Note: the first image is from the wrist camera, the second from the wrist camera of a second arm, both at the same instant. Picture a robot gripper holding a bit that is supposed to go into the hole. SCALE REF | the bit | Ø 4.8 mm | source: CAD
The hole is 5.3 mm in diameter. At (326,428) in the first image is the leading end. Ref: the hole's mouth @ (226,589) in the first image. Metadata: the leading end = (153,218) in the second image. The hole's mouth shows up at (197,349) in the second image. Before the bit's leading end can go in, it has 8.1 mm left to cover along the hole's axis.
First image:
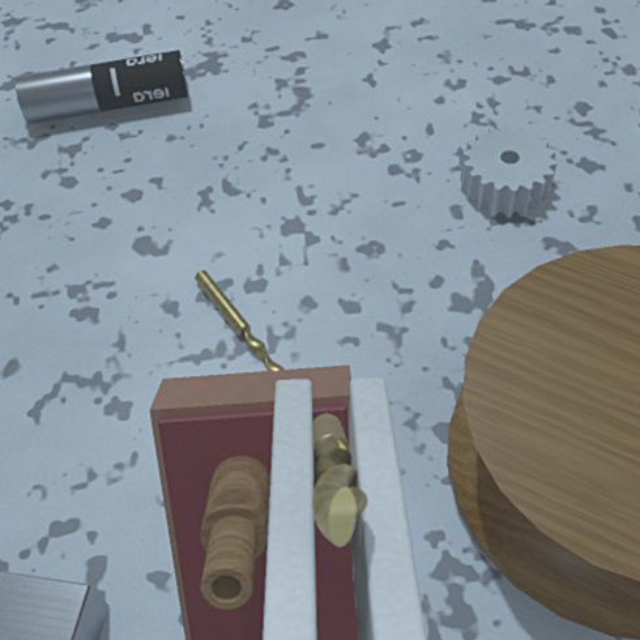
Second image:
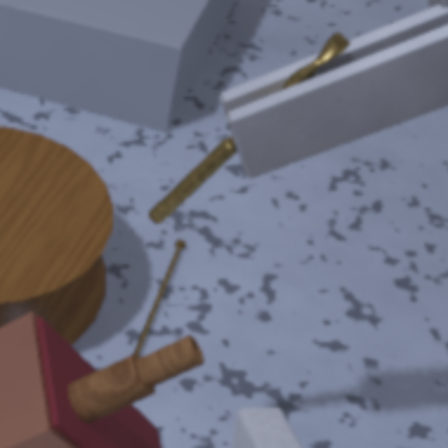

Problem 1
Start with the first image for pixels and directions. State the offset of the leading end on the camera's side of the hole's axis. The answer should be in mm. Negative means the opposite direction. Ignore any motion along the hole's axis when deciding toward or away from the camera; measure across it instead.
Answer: +37.1
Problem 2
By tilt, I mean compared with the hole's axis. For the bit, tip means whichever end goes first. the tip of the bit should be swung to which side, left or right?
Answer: left
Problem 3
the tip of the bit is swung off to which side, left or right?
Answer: right
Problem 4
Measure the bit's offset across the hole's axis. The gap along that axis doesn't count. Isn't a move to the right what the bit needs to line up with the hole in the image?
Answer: No
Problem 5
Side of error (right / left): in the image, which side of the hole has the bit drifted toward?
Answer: Right
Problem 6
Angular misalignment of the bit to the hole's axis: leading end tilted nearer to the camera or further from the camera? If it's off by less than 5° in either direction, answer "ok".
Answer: Further
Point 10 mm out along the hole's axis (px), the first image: (221,624)
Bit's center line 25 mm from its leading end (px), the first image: (330,449)
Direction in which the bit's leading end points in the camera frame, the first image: [0.00, -0.02, 1.00]
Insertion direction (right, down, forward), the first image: [-0.01, -0.35, 0.94]
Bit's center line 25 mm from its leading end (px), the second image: (219,156)
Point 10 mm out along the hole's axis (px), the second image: (229,334)
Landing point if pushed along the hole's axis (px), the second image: (127,232)
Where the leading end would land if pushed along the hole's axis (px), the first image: (325,407)
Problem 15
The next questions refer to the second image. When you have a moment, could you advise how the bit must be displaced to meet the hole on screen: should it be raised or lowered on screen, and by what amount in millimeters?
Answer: Lowered, 38.4 mm
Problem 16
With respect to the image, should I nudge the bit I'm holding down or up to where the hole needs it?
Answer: down
